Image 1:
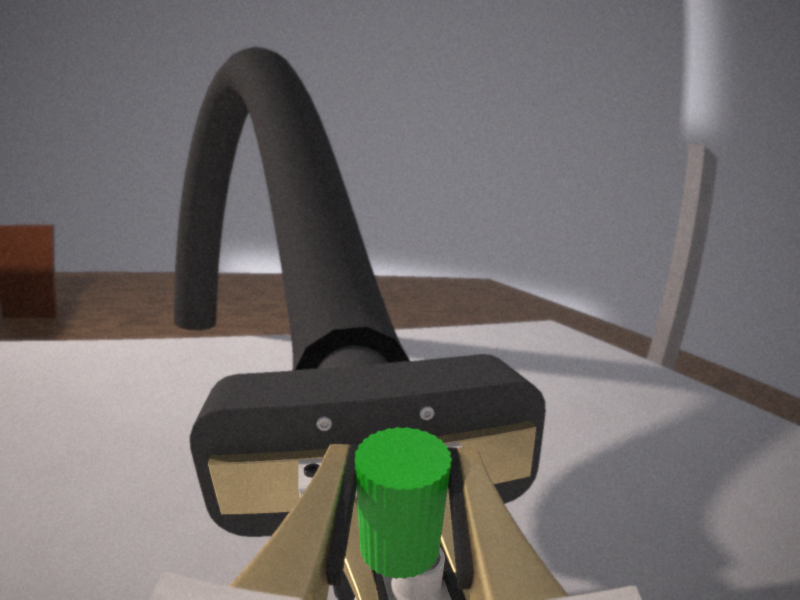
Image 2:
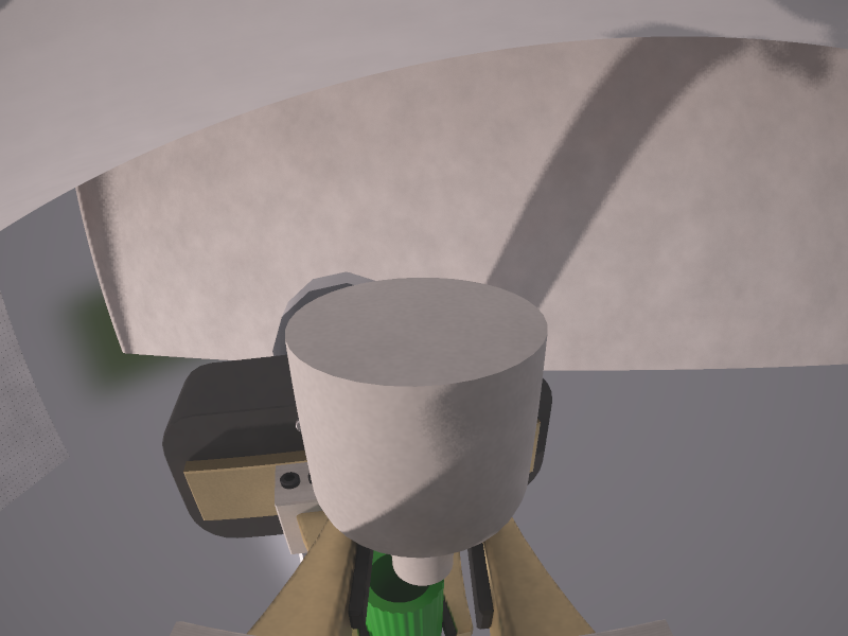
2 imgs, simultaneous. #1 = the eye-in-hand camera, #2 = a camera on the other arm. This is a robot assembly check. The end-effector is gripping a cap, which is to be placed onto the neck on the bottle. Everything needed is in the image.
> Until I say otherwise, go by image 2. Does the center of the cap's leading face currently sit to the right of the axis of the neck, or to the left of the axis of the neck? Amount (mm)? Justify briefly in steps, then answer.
Leading end at (399, 576), neck at (422, 562)
Gap along the axis ≈ 4.0 mm
Pushed straight on, it lands at (398, 564)
Its miss has a component of 24.4 px left
Scale that way ≈ 5.38 px/mm
Offset = 24.4 / 5.38 = 4.5 mm
Answer: Left, 4.5 mm
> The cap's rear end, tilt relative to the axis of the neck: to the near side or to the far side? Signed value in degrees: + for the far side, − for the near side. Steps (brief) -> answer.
Leading end at (399, 576)
20 mm back along its center line: (404, 620)
If it were straight, that would be at (404, 624)
The difference has a component of 3.7 px to the far side
At about 3.65 px/mm, that's 3.7 / 3.65 = 1.0 mm
Its rear end leans asin(1.0 / 20) = 3° that way, so its leading end points to the near side
Answer: 3
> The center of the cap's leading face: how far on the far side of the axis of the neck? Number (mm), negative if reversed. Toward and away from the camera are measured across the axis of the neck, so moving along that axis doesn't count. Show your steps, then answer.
Leading end at (399, 576), neck at (422, 562)
Gap along the axis ≈ 4.0 mm
Pushed straight on, it lands at (398, 564)
Its miss has a component of 0.9 px to the near side
Scale that way ≈ 4.14 px/mm
Offset = 0.9 / 4.14 = 0.2 mm
Answer: -0.2
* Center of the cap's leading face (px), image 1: (399, 547)
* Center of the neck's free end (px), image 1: (419, 556)
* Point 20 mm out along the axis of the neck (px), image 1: (424, 494)
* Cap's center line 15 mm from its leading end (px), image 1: (401, 502)
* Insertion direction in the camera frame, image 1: [-0.02, 0.95, 0.30]
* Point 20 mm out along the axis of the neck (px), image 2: (424, 613)
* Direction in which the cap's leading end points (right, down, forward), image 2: [-0.01, -0.90, -0.44]
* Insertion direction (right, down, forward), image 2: [-0.02, -0.92, -0.39]
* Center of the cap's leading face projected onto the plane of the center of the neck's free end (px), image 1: (399, 558)
